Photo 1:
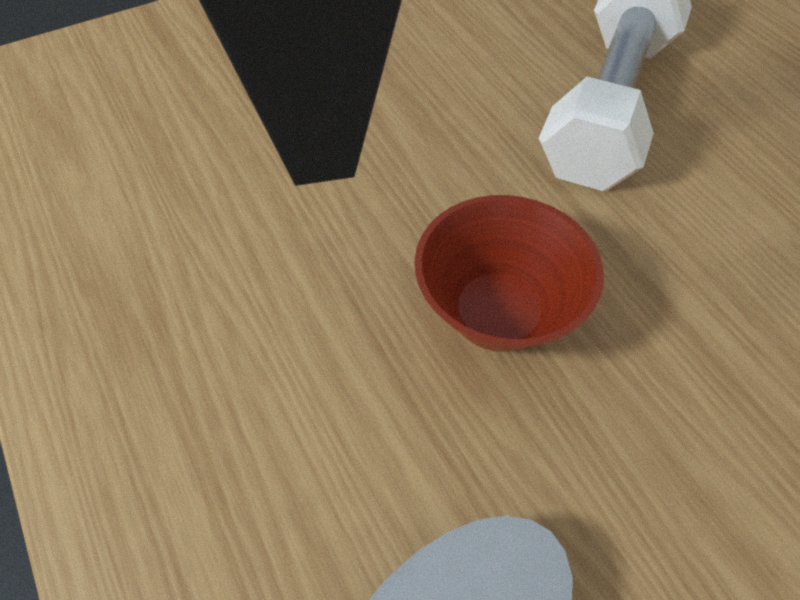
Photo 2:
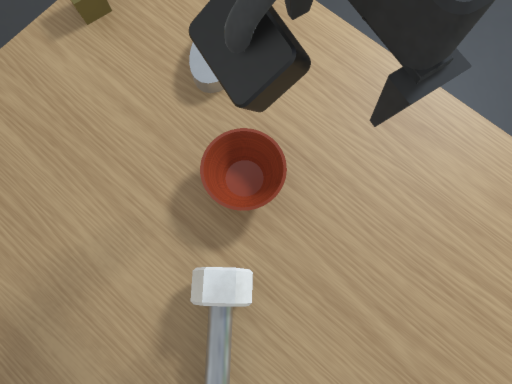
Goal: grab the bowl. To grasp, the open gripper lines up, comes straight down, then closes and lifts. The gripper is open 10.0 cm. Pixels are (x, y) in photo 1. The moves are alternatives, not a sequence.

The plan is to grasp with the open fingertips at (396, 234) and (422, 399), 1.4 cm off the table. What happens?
It slips out as the fingers close.

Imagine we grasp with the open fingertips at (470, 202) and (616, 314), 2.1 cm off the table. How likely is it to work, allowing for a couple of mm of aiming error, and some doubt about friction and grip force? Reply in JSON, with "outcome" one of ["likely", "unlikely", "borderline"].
{"outcome": "likely"}

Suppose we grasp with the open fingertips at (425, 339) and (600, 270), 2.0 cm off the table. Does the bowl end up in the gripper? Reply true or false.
true

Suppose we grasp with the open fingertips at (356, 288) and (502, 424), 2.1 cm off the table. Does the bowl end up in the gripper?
No

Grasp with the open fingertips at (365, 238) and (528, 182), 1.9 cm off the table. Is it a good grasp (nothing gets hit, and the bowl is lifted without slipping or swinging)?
No
